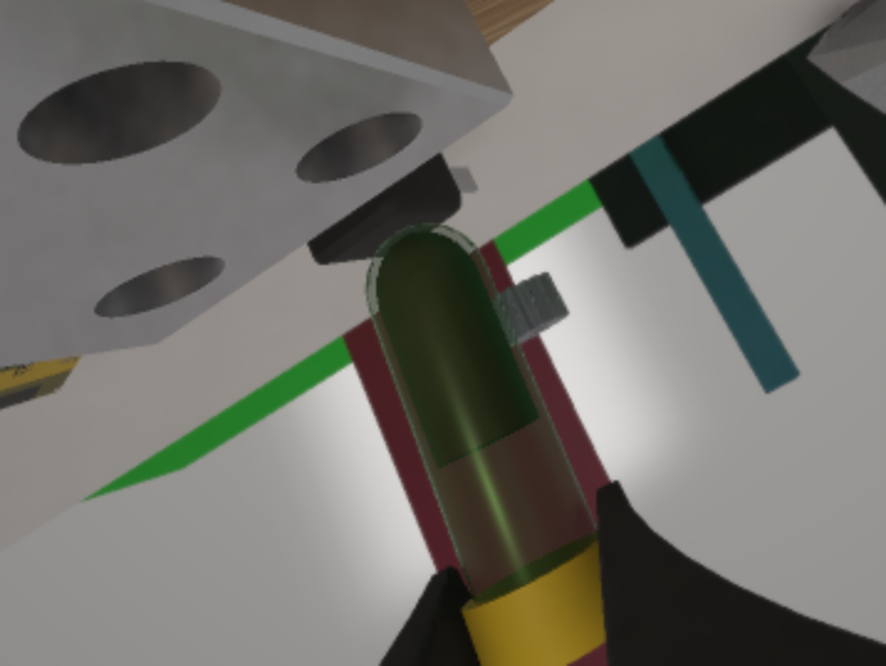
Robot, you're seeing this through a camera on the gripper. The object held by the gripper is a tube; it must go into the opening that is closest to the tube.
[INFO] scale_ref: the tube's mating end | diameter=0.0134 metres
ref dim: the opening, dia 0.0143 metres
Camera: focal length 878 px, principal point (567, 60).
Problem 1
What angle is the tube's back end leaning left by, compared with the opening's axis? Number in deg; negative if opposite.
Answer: 3
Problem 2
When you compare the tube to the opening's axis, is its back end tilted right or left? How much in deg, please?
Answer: 3° left
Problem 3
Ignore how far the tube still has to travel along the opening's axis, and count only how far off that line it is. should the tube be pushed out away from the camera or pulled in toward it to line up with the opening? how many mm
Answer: pulled in toward the camera, 7.2 mm
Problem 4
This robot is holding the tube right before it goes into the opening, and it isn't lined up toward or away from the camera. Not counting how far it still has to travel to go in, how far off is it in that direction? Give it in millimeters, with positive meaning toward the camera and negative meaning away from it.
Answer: -7.2 mm
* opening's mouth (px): (361, 148)
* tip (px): (406, 230)
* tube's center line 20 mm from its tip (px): (474, 404)
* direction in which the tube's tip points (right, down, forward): [-0.42, -0.84, 0.36]
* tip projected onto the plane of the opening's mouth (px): (377, 165)
